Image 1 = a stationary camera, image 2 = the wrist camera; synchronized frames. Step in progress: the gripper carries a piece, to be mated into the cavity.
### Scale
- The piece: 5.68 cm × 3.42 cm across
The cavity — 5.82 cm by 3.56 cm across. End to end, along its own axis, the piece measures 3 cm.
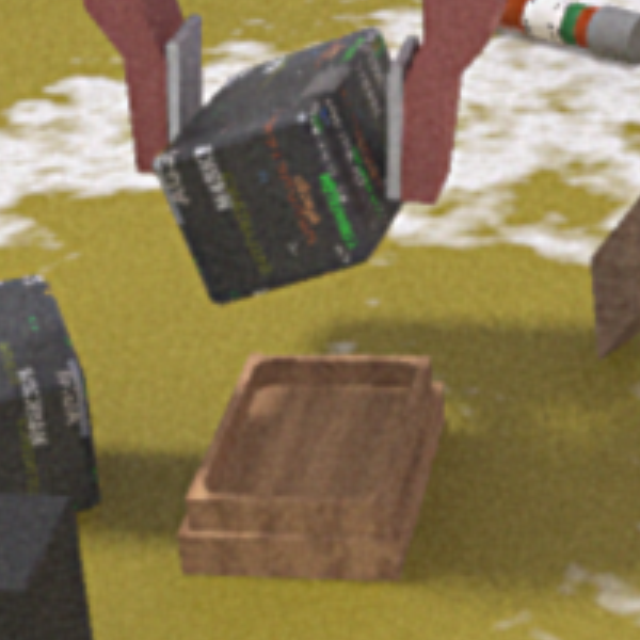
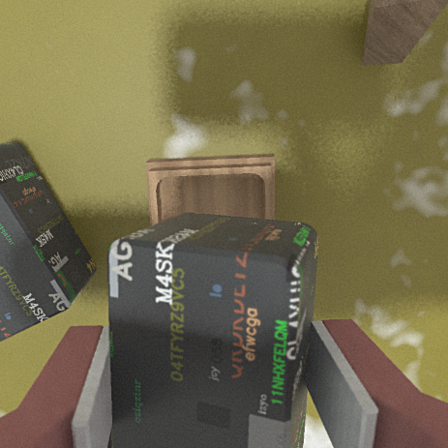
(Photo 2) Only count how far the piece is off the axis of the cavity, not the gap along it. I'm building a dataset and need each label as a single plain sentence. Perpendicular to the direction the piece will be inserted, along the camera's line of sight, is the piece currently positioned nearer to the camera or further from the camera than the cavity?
It is positioned further from the camera.
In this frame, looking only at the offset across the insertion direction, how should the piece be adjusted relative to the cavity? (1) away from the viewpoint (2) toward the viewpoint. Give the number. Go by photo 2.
2
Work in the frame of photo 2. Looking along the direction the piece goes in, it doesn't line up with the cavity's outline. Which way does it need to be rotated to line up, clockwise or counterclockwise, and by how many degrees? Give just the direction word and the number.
counterclockwise 3
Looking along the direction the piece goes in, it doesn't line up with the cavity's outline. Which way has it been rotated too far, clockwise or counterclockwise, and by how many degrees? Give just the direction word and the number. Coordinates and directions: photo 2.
clockwise 3
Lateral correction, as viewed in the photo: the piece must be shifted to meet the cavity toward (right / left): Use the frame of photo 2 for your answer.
Left
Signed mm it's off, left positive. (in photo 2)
-6.4 mm
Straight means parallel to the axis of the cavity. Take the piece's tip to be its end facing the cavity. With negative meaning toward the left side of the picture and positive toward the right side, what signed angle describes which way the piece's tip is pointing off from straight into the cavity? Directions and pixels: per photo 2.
+19°
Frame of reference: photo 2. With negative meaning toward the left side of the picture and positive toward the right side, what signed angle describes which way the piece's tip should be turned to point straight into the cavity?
-19°
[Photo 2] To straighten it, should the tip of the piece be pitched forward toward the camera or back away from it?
The tip should be pitched forward toward the camera.
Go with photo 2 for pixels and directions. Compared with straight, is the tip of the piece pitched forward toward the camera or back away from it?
The tip is pitched back away from the camera.
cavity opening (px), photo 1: (313, 424)
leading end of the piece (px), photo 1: (326, 232)
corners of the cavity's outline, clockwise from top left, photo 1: (256, 358), (420, 361), (376, 498), (198, 493)
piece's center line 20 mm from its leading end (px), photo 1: (287, 139)
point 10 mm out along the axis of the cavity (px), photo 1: (309, 381)
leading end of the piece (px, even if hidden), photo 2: (239, 332)
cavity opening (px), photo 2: (213, 259)
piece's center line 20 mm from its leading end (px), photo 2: (211, 374)
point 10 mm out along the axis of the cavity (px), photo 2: (213, 270)
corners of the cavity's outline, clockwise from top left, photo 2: (154, 177), (265, 172), (267, 334), (167, 338)
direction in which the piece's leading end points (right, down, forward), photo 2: [0.33, -0.17, 0.93]
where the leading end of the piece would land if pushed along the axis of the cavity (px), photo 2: (232, 265)
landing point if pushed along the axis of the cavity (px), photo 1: (342, 431)
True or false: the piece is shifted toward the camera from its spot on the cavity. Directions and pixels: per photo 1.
True
